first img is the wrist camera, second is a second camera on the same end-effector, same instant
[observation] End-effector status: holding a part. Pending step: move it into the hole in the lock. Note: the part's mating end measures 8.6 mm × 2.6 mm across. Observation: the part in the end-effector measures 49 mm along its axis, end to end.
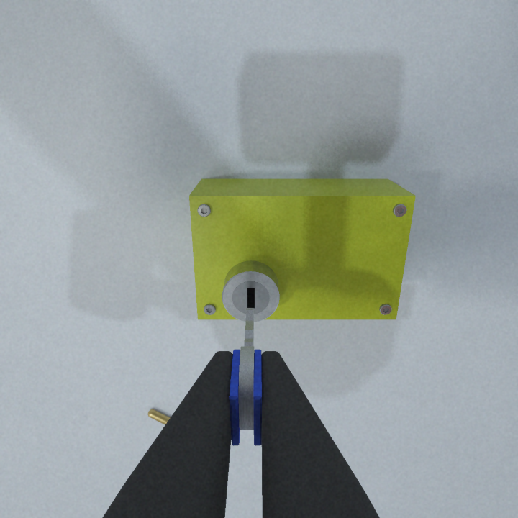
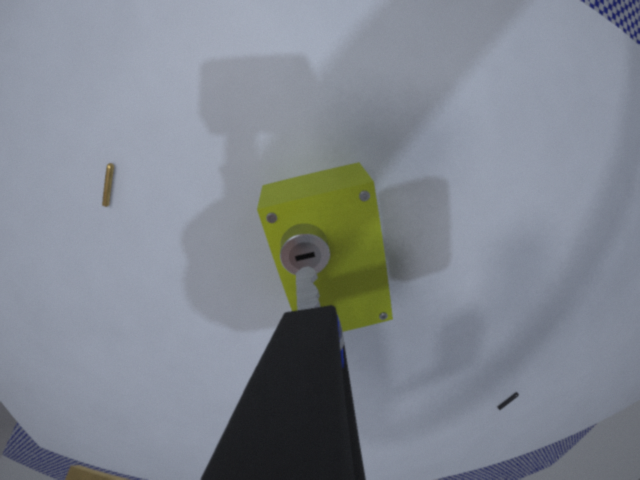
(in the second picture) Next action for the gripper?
It's lined up and straight, so guide it straight in.
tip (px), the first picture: (250, 311)
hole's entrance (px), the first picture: (250, 298)
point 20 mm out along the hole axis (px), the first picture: (249, 326)
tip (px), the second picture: (306, 269)
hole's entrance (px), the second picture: (305, 256)
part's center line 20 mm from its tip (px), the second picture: (309, 299)
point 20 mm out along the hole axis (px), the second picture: (307, 282)
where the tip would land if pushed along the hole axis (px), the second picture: (305, 256)
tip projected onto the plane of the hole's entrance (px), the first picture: (250, 298)
